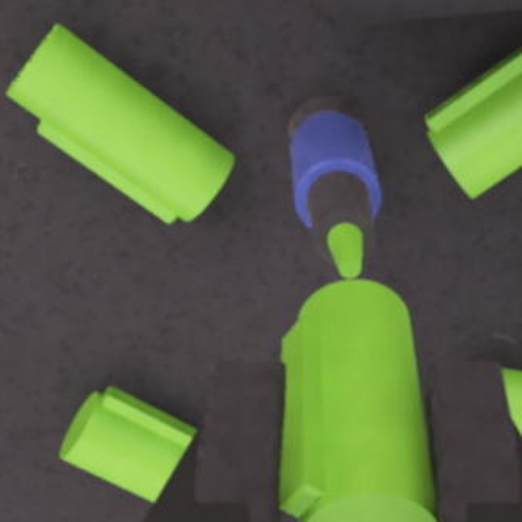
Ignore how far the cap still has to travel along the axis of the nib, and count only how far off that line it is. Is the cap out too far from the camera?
Yes

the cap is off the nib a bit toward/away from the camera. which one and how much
away, 3 mm

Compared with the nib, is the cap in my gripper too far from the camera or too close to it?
It's too far from the camera.

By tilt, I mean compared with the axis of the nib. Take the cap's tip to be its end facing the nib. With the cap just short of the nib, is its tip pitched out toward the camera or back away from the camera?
Out toward the camera

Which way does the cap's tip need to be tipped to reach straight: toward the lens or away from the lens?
Away from the lens, by 6.3°.

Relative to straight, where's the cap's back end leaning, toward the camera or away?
It's leaning away from the camera.

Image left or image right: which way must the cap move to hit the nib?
Image right

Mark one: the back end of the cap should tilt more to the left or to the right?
right
